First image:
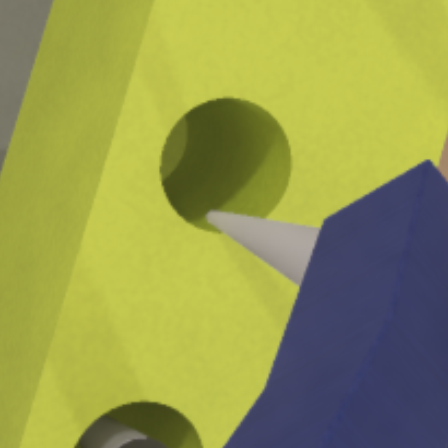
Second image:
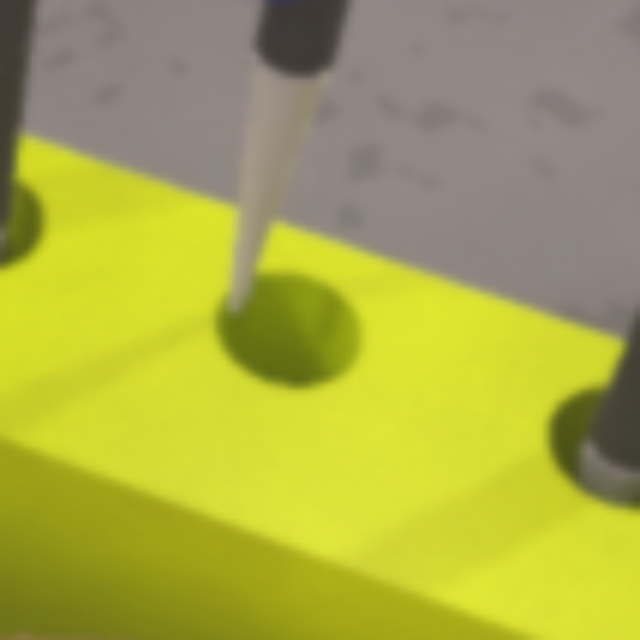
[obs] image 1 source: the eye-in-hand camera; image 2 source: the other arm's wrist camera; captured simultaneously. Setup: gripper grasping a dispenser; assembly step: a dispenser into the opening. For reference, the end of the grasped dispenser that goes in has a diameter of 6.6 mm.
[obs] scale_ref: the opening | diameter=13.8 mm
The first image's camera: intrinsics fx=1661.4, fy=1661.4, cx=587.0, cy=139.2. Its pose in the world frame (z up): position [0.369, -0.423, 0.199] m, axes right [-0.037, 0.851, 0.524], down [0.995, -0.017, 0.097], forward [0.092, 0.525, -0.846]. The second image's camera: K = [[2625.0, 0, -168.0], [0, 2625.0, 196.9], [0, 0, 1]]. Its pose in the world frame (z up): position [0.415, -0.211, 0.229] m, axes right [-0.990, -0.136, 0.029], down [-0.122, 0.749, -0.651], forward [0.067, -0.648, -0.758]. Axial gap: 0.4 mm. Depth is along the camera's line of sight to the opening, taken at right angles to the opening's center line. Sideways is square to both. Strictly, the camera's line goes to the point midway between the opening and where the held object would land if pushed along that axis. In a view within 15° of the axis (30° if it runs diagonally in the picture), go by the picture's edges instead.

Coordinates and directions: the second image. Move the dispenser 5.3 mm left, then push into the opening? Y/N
No. That move goes the wrong way. Move the dispenser 5.3 mm right. Then slide it straight in.
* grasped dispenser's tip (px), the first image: (212, 216)
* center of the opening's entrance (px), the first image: (227, 165)
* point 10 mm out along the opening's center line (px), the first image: (262, 177)
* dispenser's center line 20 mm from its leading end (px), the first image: (286, 247)
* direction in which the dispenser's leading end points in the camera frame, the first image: [-0.52, -0.10, 0.85]
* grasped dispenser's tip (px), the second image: (235, 306)
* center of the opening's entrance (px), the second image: (288, 328)
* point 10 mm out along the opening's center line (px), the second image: (306, 260)
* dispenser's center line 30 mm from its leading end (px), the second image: (286, 86)
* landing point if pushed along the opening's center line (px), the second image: (234, 308)
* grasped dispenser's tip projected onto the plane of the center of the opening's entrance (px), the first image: (211, 216)
